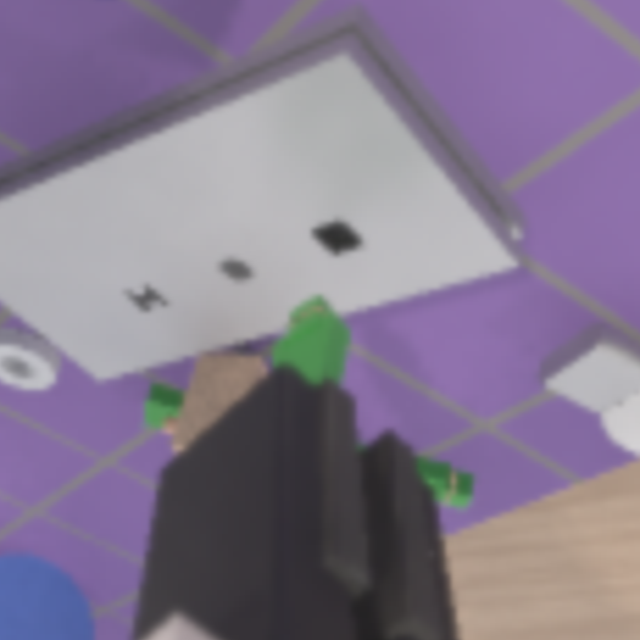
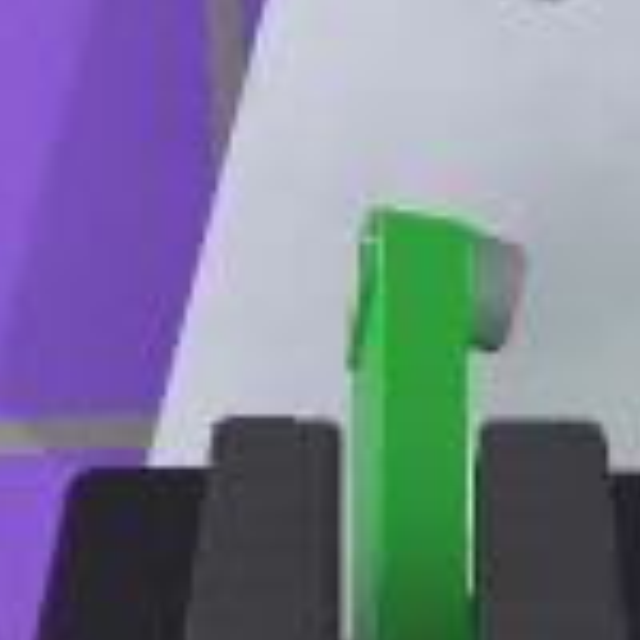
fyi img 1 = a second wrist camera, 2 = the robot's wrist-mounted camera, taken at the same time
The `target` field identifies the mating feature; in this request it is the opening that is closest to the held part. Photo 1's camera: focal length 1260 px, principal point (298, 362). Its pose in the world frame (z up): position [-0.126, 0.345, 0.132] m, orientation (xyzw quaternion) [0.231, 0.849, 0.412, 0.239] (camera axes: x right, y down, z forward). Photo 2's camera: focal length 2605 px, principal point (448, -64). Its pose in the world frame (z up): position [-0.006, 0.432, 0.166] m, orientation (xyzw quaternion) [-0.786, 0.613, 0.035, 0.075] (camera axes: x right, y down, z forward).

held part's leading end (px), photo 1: (315, 315)
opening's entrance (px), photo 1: (337, 238)
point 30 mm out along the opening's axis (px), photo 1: (295, 400)
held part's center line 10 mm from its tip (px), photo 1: (310, 352)
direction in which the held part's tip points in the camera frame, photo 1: [0.08, -0.55, 0.83]
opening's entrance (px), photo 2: (464, 287)
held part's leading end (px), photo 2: (411, 261)
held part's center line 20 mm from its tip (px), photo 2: (409, 438)
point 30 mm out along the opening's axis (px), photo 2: (377, 322)
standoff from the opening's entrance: 13 mm
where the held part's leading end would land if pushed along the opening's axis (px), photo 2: (447, 250)
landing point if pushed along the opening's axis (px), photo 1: (333, 247)
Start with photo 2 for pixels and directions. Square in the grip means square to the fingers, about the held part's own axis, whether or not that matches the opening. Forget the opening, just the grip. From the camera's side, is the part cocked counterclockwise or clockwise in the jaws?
clockwise
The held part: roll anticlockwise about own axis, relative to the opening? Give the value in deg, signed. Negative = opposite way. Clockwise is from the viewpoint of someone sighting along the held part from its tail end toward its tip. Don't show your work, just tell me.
3
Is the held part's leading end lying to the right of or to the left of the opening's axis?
left
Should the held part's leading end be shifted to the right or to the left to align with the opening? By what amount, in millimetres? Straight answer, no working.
1 mm right
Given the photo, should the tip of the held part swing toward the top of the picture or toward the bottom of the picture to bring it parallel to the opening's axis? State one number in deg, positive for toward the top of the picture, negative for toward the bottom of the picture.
-22
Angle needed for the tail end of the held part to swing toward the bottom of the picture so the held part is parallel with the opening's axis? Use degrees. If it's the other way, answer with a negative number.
-22
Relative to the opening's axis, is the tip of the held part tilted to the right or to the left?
left
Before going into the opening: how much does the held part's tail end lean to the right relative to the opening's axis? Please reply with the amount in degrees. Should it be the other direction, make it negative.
8
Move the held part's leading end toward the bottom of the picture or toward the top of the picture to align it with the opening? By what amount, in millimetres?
2 mm down
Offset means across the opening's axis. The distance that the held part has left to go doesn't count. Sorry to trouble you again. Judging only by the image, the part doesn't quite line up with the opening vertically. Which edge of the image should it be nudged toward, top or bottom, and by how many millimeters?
Bottom, 2 mm
